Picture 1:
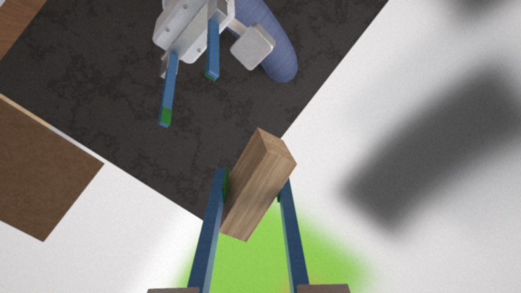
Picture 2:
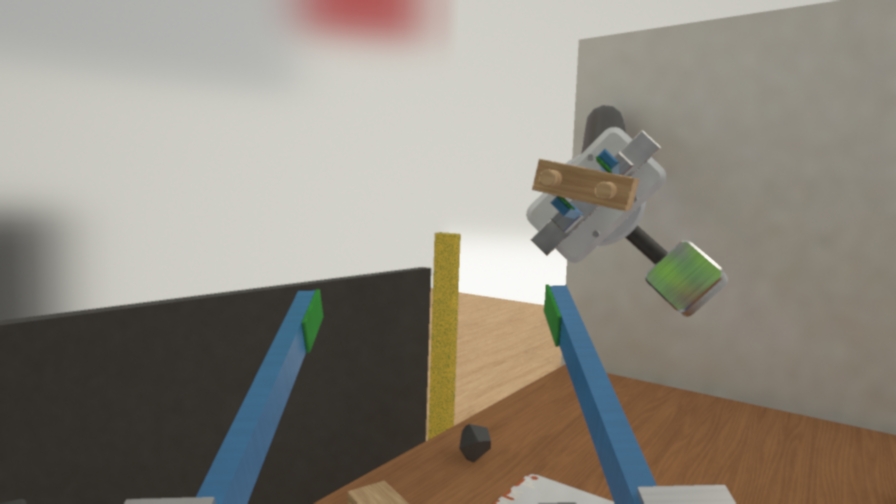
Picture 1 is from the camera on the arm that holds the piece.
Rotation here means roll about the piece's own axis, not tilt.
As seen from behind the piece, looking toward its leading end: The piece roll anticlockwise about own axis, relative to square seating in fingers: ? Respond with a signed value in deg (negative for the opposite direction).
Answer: -31
